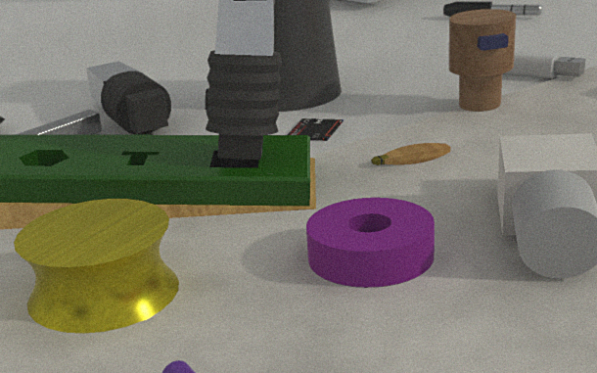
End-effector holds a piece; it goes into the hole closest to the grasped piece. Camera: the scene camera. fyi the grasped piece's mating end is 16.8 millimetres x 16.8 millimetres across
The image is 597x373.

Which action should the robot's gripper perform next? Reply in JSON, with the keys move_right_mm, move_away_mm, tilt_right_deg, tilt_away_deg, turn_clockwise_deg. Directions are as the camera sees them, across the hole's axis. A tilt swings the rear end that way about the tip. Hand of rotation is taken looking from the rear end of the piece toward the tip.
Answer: {"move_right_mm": -2.1, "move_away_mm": 3.2, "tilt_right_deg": -3, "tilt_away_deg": -9, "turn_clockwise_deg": 0}

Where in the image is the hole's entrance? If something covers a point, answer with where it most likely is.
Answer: (235, 158)

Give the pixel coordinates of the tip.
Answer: (240, 154)

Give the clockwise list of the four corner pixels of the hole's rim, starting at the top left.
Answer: (213, 150), (260, 150), (258, 167), (209, 167)

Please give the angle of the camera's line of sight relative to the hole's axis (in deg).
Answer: 68.8°

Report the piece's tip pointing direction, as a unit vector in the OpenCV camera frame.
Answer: [-0.02, 0.94, 0.33]

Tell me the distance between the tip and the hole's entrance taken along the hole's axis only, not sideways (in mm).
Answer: 2.9 mm

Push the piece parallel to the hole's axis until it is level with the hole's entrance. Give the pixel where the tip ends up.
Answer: (240, 161)
